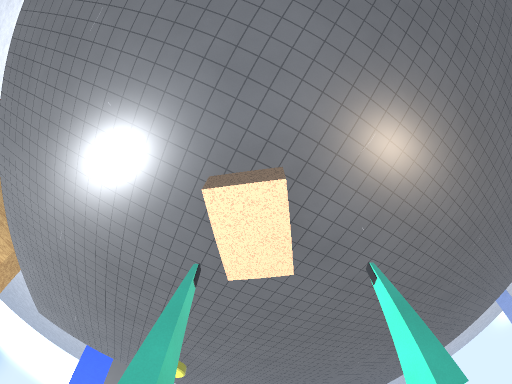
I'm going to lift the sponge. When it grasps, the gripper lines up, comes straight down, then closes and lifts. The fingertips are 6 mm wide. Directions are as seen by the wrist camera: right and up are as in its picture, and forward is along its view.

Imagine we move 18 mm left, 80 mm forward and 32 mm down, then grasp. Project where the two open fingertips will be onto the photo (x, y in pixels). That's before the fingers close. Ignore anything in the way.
(203, 271) and (309, 273)

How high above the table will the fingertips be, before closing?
15 mm

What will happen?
A finger catches its edge, and pushes it aside.

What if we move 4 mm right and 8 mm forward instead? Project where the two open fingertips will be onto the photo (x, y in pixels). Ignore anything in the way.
(209, 263) and (366, 261)

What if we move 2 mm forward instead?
(201, 266) and (365, 264)

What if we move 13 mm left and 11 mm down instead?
(181, 282) and (346, 284)

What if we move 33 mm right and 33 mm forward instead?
(256, 253) and (383, 249)

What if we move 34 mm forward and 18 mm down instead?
(212, 274) and (345, 274)

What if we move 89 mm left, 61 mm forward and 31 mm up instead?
(125, 205) and (231, 209)

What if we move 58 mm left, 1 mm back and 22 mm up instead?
(114, 226) and (274, 234)

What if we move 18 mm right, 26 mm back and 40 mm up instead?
(224, 200) and (420, 202)
